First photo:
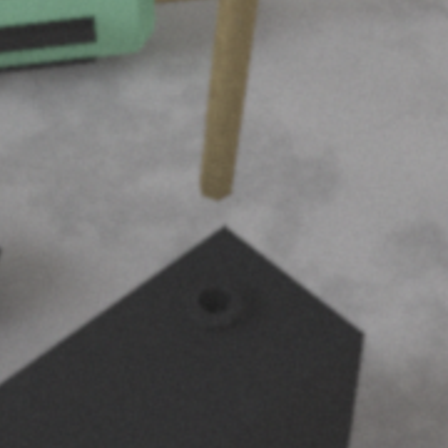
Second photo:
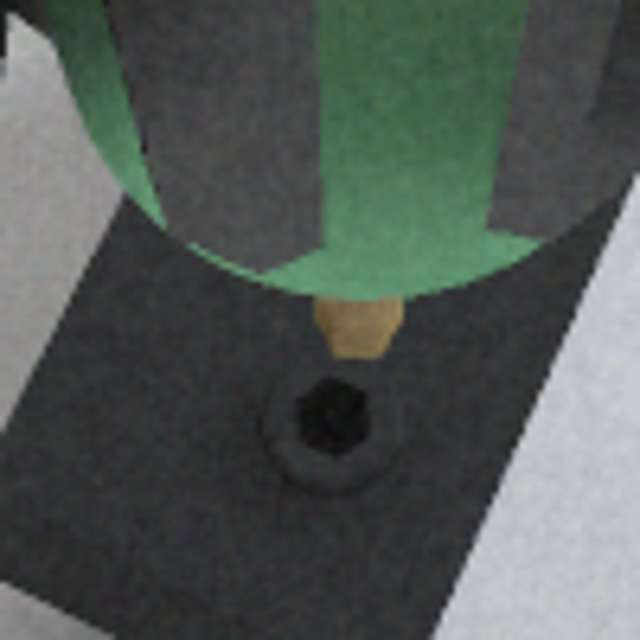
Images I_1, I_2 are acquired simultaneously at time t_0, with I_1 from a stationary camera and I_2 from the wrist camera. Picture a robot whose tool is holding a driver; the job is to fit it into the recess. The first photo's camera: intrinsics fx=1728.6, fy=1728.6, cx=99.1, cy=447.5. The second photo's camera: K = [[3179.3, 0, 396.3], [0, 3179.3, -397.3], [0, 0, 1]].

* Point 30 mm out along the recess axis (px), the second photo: (371, 286)
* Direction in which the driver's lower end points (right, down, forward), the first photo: [-0.03, 0.59, 0.81]
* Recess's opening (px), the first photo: (214, 300)
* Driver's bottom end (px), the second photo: (358, 320)
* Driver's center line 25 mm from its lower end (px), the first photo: (236, 14)
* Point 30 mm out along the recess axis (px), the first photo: (219, 119)

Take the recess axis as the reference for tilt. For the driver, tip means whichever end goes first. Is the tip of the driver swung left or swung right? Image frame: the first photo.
It's swung left.
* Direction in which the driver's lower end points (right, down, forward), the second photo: [-0.01, 0.39, 0.92]
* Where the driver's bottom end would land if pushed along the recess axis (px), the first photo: (211, 304)
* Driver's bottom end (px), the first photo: (215, 190)
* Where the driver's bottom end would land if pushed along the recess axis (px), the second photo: (334, 403)
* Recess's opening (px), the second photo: (333, 417)

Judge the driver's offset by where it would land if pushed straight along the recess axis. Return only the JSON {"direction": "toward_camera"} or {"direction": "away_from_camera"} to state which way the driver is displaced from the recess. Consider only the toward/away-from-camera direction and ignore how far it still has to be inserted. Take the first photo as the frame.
{"direction": "toward_camera"}

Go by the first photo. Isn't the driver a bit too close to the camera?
Yes
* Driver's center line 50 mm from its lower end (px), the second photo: (363, 34)
